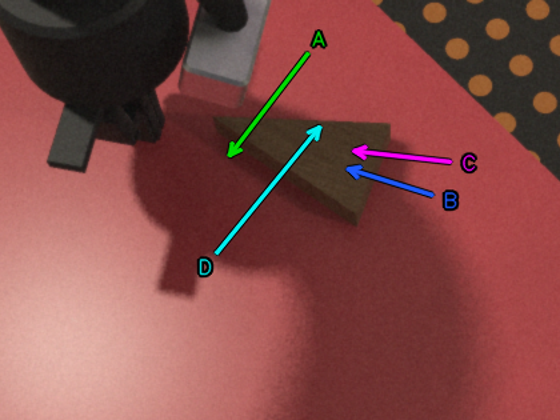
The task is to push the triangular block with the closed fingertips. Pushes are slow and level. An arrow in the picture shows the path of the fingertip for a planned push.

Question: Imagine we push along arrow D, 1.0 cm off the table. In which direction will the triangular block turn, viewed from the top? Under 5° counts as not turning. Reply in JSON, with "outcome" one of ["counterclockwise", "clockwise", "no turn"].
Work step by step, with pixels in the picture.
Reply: The push goes from (216, 252) to (319, 127).
In the picture, it goes mostly up.
The center of mass is at (320, 158).
The push's line passes left of the center of mass.
Pushing up, left of the center of mass, turns it clockwise.
Answer: {"outcome": "clockwise"}
